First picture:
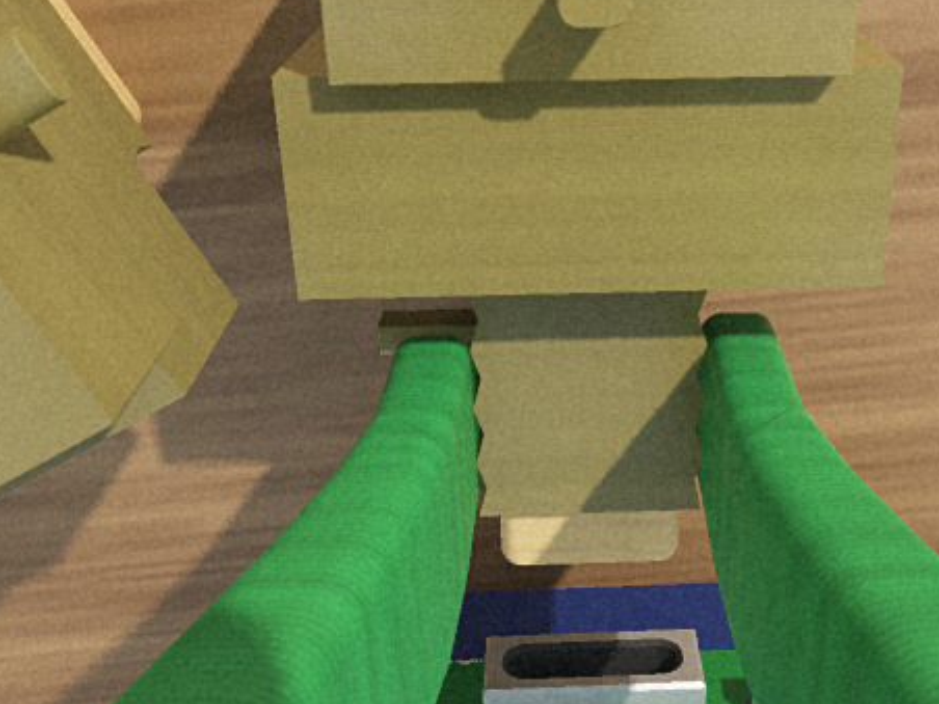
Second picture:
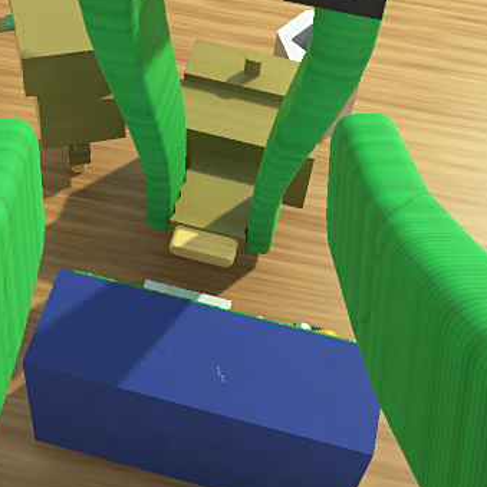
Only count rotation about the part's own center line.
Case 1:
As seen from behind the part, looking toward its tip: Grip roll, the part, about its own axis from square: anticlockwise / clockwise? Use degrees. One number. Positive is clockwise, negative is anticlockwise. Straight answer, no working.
-1
